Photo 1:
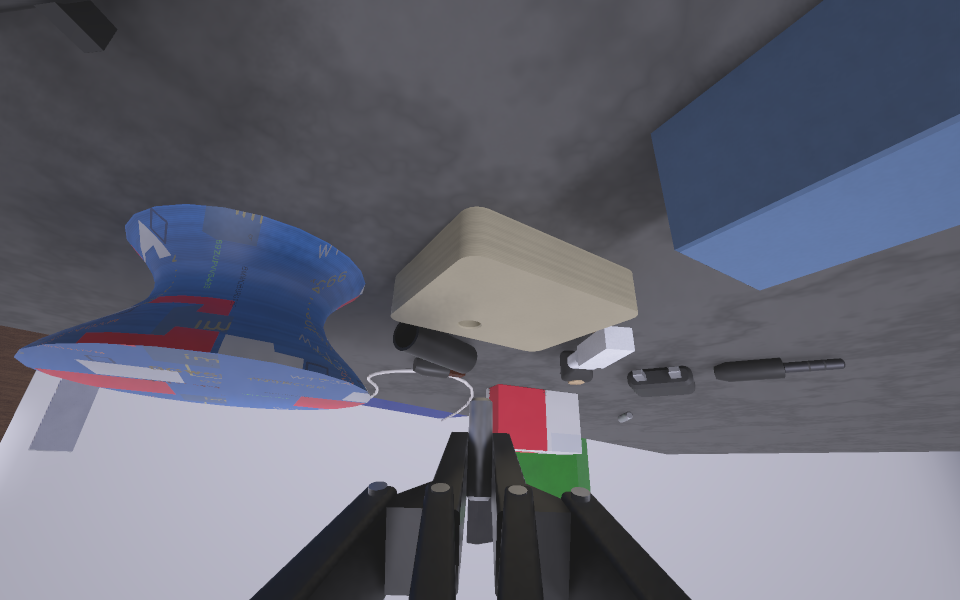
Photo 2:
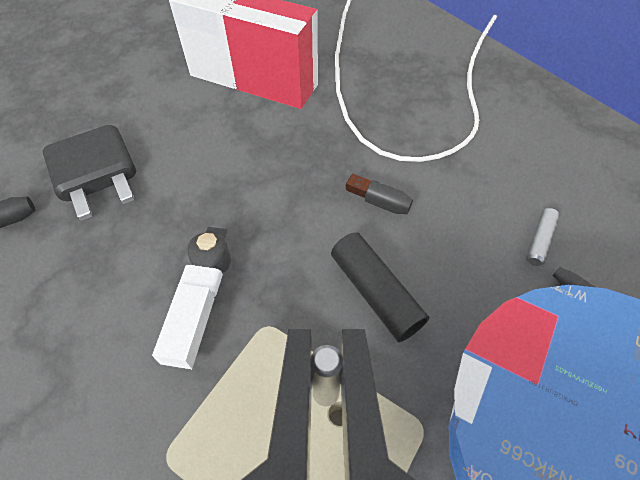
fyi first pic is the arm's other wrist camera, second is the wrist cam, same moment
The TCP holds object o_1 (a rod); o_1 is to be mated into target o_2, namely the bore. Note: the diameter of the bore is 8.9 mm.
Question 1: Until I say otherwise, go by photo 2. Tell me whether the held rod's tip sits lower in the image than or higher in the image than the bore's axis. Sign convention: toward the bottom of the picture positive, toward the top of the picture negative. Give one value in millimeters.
0.3
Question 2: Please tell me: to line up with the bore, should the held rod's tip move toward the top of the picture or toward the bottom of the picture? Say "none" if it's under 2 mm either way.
none
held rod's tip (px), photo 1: [481, 398]
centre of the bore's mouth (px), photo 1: [469, 324]
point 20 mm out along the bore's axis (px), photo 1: [467, 373]
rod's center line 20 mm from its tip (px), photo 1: [479, 456]
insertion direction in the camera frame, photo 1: [0.03, -0.91, 0.41]
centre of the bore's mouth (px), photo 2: [340, 413]
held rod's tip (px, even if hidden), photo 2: [326, 393]
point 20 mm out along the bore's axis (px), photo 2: [342, 399]
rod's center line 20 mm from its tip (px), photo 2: [326, 375]
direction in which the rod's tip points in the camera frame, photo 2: [0.00, 0.55, 0.84]
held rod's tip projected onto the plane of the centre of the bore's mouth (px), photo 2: [325, 414]
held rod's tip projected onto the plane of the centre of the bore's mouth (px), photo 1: [483, 324]
